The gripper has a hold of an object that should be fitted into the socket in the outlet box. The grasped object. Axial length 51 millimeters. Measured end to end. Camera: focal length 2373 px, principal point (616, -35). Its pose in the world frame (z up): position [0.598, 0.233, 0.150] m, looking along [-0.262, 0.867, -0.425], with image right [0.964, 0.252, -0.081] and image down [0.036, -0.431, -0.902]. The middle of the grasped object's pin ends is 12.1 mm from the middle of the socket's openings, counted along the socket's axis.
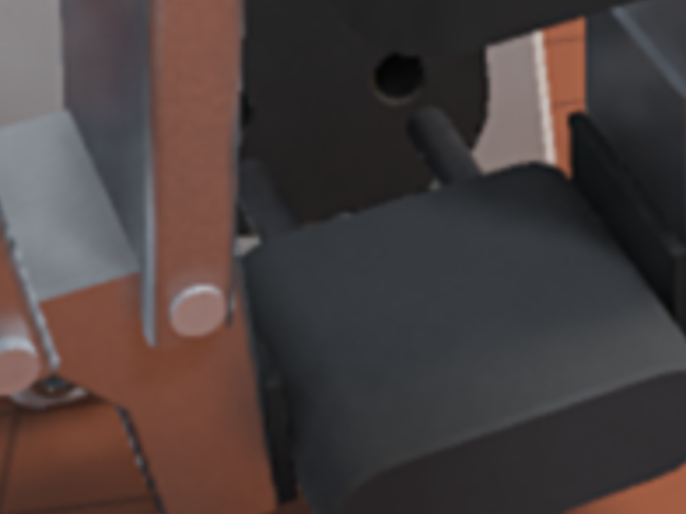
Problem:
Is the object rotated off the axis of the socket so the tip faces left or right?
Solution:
Left
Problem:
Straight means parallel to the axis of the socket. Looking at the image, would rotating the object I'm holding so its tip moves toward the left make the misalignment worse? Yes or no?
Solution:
Yes
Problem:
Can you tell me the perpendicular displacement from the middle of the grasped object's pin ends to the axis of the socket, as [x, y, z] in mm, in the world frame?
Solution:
[0.0, 0.0, 0.0]
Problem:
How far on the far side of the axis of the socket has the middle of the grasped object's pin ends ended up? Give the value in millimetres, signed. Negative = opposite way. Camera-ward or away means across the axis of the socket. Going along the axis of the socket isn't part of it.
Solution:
0.0
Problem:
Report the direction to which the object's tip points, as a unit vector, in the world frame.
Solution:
[-0.62, 0.77, 0.16]
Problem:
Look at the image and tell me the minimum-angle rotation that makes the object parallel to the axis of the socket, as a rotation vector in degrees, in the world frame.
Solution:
[-8, -5, -6]
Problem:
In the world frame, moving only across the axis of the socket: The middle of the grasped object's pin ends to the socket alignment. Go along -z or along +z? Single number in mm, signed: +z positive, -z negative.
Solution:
0.0
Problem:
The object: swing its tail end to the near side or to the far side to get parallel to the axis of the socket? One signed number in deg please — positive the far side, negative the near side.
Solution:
-10
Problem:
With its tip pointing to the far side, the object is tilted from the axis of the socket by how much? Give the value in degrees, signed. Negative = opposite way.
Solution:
-10
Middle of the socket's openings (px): (313, 96)
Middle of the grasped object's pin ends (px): (337, 147)
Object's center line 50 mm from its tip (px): (529, 467)
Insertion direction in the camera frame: [-0.31, -0.38, 0.87]
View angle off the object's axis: 40 degrees
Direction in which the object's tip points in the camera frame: [-0.42, -0.50, 0.76]
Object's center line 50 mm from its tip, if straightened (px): (462, 414)
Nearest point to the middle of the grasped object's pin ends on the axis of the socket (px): (337, 147)
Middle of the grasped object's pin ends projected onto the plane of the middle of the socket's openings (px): (313, 96)
